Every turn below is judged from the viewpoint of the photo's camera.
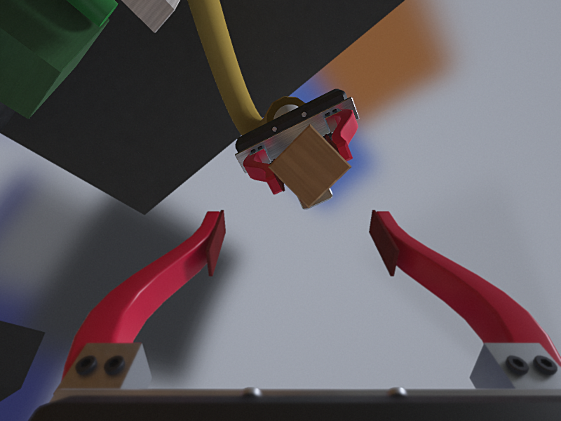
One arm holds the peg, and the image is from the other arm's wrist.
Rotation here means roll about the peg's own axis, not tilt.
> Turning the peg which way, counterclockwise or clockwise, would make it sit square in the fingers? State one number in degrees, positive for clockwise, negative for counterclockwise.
19.9
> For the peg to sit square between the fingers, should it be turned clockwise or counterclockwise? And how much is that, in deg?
clockwise, 19.9 deg
